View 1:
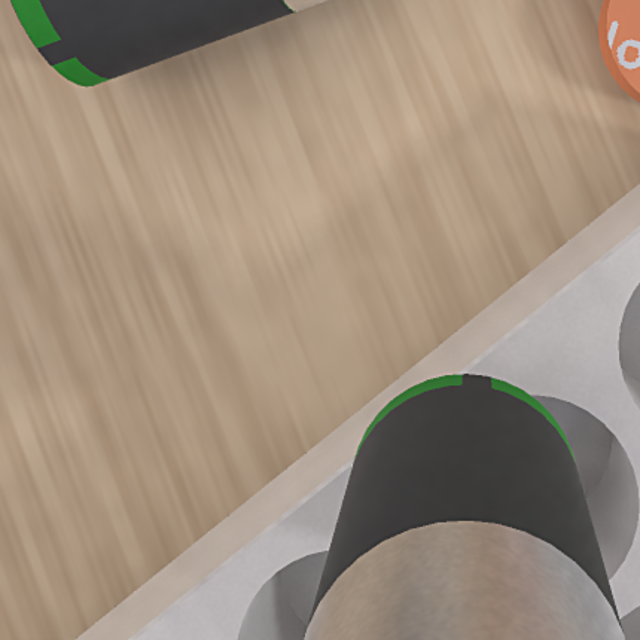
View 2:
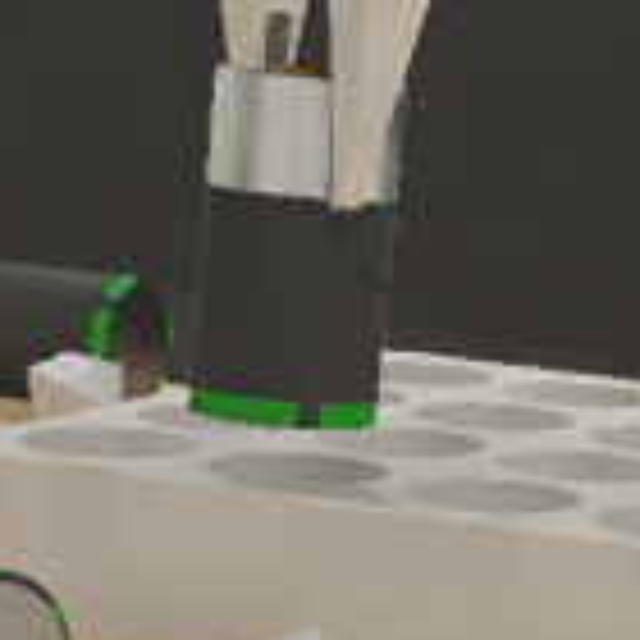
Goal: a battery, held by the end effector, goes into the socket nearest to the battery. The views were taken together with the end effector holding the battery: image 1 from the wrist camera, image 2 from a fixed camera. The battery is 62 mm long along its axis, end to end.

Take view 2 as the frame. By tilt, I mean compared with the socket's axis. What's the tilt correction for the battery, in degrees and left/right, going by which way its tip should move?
2° right
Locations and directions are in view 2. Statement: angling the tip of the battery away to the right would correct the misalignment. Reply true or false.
true
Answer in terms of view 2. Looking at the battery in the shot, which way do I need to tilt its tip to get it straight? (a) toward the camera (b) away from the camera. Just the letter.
b
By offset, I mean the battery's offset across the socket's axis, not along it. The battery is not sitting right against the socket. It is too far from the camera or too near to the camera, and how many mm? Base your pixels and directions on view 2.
Too near to the camera, by 12.5 mm.
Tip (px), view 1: (464, 486)
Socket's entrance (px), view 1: (533, 502)
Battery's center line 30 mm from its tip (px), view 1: (464, 619)
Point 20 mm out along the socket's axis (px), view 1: (541, 570)
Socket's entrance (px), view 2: (296, 468)
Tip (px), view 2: (282, 417)
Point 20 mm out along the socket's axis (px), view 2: (301, 359)
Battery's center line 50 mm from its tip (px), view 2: (307, 137)
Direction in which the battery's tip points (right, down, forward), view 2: [-0.11, 0.99, 0.09]
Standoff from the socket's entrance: 11.4 mm
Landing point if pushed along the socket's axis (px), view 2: (279, 480)
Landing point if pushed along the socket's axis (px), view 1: (466, 454)
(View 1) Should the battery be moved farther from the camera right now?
Yes
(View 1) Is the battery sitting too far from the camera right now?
No
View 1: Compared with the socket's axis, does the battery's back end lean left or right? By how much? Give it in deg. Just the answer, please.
Right, 1°
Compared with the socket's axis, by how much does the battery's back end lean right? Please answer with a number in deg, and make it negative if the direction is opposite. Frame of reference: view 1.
1
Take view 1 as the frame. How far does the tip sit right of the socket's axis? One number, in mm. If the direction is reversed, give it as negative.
-10.3
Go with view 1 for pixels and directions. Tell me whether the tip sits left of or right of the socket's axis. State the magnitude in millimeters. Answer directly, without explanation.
Left, 10.3 mm
